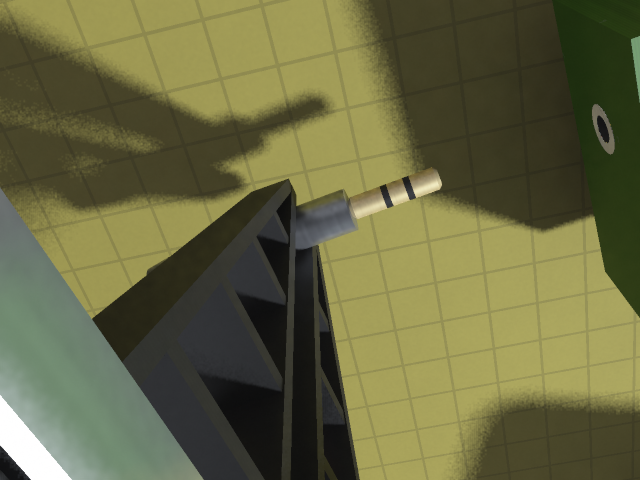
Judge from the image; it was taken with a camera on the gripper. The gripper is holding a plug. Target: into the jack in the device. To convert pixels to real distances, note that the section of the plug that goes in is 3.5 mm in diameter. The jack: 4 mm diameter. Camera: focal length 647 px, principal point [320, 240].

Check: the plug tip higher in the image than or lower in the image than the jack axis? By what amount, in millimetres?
Higher, 1.2 mm
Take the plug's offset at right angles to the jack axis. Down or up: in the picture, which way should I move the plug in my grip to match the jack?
down
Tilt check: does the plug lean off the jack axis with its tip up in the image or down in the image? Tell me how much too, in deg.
Up, 1°
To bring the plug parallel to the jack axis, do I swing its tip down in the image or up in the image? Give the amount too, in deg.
Down, 1°
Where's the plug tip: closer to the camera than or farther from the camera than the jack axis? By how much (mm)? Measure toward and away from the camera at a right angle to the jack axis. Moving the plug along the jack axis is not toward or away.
Farther, 3.2 mm
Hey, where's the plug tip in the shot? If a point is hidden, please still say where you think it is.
[439, 177]
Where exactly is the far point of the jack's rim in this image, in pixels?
[599, 130]
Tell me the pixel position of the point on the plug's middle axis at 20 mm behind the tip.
[313, 222]
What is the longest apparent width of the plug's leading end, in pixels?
16 px
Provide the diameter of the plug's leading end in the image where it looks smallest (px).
1 px
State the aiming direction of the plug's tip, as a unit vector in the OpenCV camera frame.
[0.93, -0.33, -0.17]
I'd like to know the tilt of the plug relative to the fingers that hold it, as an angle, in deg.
89°
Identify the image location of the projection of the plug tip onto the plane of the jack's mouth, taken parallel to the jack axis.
[594, 123]
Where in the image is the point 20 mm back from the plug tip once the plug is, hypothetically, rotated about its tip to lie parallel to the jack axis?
[313, 221]
